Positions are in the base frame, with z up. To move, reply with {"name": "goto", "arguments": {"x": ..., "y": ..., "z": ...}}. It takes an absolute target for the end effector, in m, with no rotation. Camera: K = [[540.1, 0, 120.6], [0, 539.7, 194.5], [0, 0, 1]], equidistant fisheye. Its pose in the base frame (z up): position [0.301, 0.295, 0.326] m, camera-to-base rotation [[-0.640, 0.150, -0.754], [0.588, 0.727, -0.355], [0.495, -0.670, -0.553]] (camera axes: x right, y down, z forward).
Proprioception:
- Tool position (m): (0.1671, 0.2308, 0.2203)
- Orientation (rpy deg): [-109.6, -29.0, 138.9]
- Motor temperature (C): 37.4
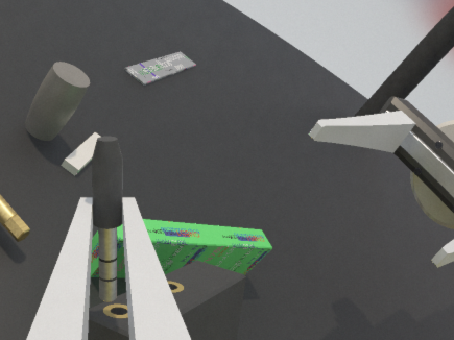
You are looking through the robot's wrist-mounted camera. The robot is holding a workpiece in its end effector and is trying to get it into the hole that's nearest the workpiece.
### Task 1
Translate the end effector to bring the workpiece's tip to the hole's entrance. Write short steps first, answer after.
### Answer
Now at (0.1671, 0.2308, 0.2203)
Move by (-0.0045, 0.0048, -0.0037)
x: 0.1671 - 0.0045 = 0.1626
y: 0.2308 + 0.0048 = 0.2356
z: 0.2203 - 0.0037 = 0.2166
Final answer: {"name": "goto", "arguments": {"x": 0.1626, "y": 0.2356, "z": 0.2166}}

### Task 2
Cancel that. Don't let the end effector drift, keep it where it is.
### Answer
{"name": "goto", "arguments": {"x": 0.1671, "y": 0.2308, "z": 0.2203}}
